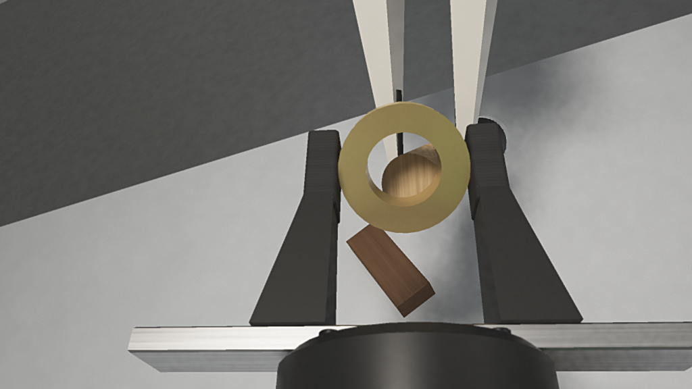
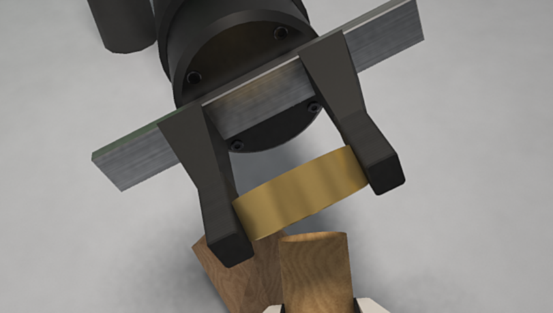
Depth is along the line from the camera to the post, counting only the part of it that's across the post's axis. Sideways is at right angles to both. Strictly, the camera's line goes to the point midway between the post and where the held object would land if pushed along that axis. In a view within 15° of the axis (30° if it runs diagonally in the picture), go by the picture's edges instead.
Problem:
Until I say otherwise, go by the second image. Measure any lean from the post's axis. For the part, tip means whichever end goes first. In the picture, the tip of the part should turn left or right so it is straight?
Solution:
left
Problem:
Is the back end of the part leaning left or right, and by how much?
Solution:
Left, 21°
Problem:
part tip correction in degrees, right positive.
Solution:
-21
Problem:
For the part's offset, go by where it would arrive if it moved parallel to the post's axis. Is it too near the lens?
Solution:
Yes
